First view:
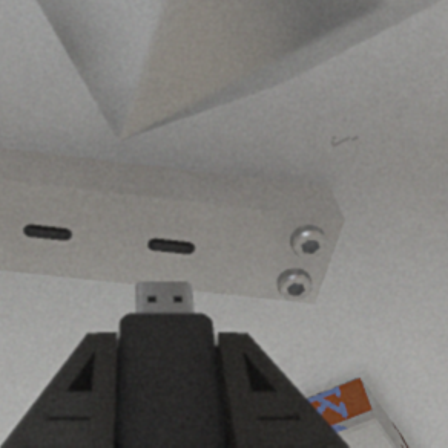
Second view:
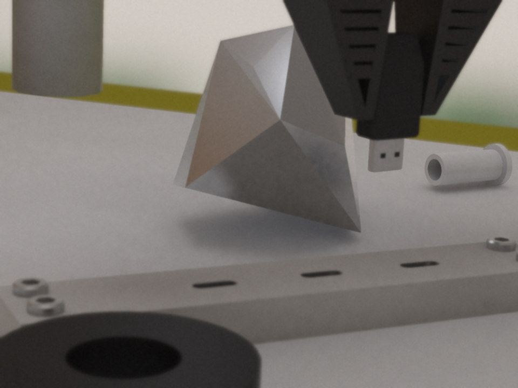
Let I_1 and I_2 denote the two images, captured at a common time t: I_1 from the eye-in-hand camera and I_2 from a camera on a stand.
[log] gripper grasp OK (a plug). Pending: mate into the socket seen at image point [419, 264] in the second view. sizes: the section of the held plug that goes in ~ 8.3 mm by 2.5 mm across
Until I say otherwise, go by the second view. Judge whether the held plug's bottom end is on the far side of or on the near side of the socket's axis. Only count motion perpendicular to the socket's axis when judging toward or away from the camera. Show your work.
The second view: tip at (385, 169), socket at (419, 264)
The first view: tip at (163, 286), socket at (171, 246)
Let g be the gap along the axis, d the offset away from the second view's camera, and s the offset to the right in the second view
s ≈ -8.4 mm
In the second view it looks 18.6 mm out along the axis: 0.96 g + 0.28 d + 0.01 s = 18.6
In the first view it looks -1.5 mm across the axis (right is positive): 0.72 d + 0.7 s = -1.5
Solving: g = 17.7 mm, d = 6.1 mm
So: far side
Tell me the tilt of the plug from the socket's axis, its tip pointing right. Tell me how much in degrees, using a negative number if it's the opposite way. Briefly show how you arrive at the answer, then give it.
Tip at (385, 169)
20 mm back along its center line: (391, 72)
If it were straight, that would be at (392, 72)
The difference has a component of 0.1 px left
At about 5.04 px/mm, that's 0.1 / 5.04 = 0.0 mm
Its tail end leans asin(0.0 / 20) = 0° that way
So: 0
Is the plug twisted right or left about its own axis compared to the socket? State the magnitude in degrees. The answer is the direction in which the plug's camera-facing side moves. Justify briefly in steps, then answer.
Across its tip, its midline runs from (369, 171) to (400, 168)
Matched to the socket, that would run from (367, 170) to (402, 168)
So it's rolled about 8° right
So: right, 8°
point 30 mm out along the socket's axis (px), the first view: (183, 420)
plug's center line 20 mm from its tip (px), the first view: (170, 432)
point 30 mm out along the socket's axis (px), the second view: (431, 117)
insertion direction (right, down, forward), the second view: [-0.04, 0.97, 0.23]
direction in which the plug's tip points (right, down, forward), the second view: [-0.04, 0.97, 0.23]
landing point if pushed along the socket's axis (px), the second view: (379, 252)
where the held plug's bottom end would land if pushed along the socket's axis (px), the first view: (159, 202)
